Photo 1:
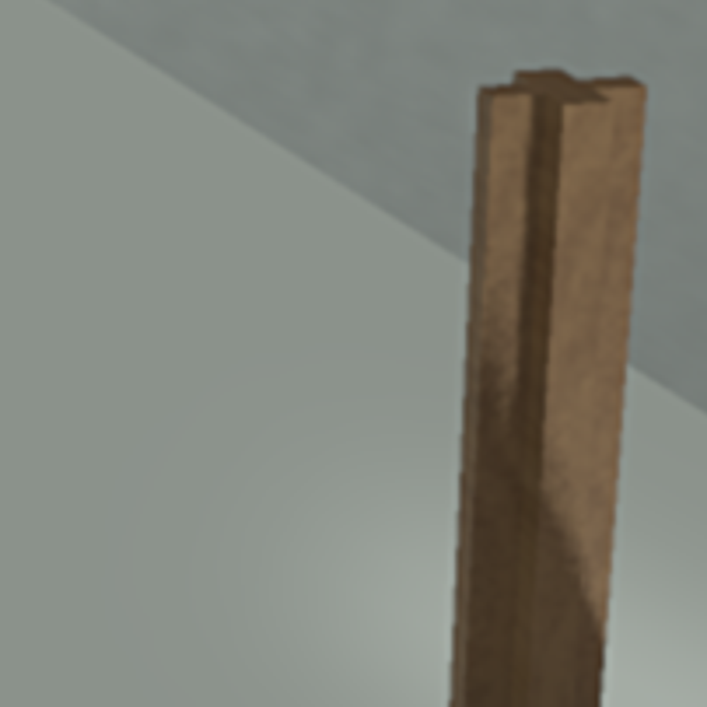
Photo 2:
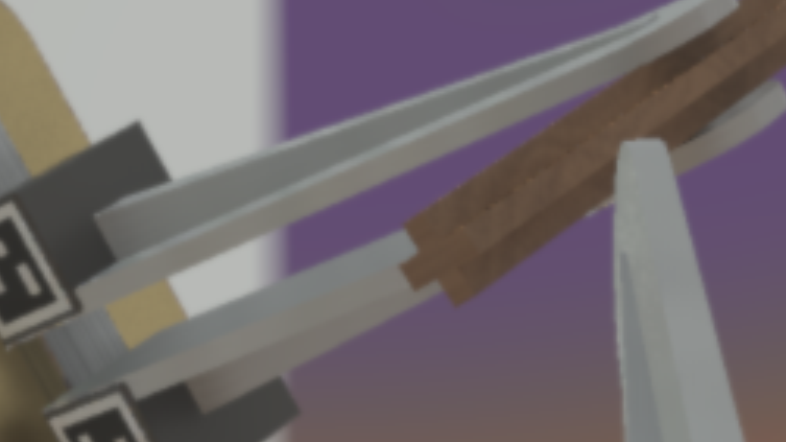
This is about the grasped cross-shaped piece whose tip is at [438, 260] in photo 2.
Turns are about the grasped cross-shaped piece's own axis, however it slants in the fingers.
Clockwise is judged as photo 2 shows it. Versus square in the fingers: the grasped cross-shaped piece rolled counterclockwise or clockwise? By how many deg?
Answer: 6° counterclockwise
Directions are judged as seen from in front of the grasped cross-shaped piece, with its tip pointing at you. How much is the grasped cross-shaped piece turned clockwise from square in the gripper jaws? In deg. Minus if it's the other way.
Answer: -6
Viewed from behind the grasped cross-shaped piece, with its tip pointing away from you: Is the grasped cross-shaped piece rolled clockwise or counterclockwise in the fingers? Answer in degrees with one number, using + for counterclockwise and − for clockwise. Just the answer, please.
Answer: -6
